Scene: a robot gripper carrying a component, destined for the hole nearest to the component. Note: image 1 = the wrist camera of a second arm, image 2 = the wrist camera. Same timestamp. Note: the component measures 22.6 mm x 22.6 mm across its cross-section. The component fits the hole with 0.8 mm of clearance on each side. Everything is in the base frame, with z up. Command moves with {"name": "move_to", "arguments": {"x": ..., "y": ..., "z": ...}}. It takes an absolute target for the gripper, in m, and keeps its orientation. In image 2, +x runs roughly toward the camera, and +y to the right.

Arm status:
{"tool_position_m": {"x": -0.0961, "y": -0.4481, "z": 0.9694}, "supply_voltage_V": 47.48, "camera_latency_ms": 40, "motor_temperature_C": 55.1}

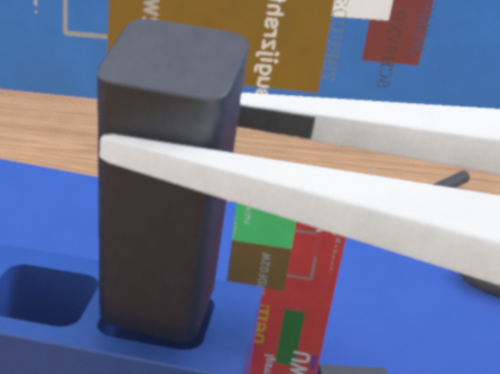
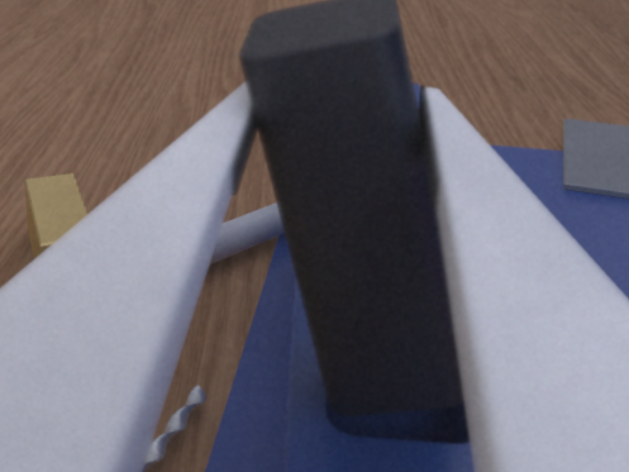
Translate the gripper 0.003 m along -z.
{"name": "move_to", "arguments": {"x": -0.0961, "y": -0.4481, "z": 0.9664}}
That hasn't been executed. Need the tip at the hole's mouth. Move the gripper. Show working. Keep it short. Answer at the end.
Now at {"x": -0.0961, "y": -0.4481, "z": 0.9694}
Move by {"x": 0.0000, "y": 0.0005, "z": -0.0047}
x: -0.0961 + 0.0000 = -0.0961
y: -0.4481 + 0.0005 = -0.4476
z: 0.9694 - 0.0047 = 0.9647
Answer: {"name": "move_to", "arguments": {"x": -0.0961, "y": -0.4476, "z": 0.9647}}
